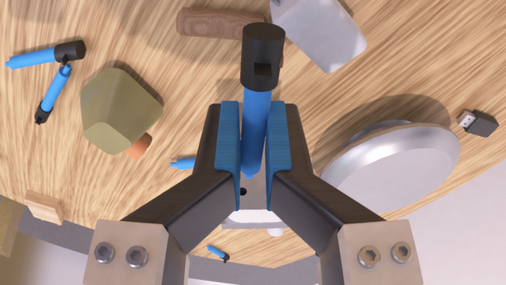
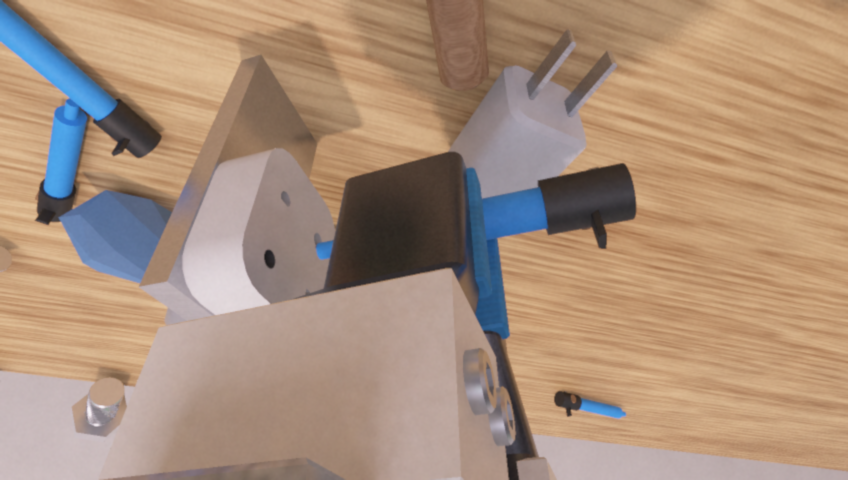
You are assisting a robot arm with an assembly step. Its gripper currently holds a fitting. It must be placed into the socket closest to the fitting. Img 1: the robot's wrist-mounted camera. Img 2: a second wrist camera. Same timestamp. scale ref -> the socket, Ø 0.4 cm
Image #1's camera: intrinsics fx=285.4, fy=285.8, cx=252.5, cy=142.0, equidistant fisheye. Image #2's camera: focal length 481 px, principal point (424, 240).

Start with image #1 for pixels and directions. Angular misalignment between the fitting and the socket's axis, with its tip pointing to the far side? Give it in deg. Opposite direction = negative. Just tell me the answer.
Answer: -3
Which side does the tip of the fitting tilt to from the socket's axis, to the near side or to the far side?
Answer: Near side
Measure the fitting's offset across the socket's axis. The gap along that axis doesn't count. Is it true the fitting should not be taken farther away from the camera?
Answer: Yes
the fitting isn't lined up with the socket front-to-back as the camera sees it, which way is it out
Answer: back, away from the camera
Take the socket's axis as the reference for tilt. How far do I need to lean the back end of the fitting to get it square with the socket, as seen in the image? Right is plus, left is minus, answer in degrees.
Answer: -3°
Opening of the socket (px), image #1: (242, 191)
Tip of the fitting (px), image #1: (249, 175)
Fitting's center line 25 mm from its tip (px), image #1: (253, 131)
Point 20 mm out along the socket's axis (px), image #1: (241, 164)
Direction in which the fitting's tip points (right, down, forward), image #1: [-0.07, 0.66, 0.75]
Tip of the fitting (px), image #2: (319, 251)
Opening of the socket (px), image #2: (269, 259)
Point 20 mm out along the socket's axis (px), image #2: (359, 242)
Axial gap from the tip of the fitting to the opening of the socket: 9.6 mm
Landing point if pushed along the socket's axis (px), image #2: (279, 258)
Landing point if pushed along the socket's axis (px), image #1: (248, 187)
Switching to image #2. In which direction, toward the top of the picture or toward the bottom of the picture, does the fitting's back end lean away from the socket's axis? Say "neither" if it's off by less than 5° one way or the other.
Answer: neither
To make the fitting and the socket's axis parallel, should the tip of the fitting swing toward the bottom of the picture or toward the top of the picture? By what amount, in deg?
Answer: 1° up
